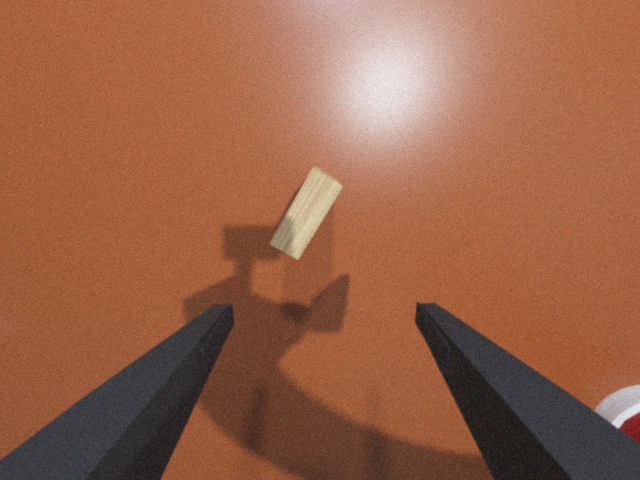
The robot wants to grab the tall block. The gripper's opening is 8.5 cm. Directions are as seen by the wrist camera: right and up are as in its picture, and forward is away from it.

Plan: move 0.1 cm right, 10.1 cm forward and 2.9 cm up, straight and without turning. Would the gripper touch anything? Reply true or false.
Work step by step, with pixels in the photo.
Path of the gripper's tip: (324, 312) to (323, 246)
Height above the table: 11.9 cm to 1.4 cm
Nothing is in the way.
Answer: false
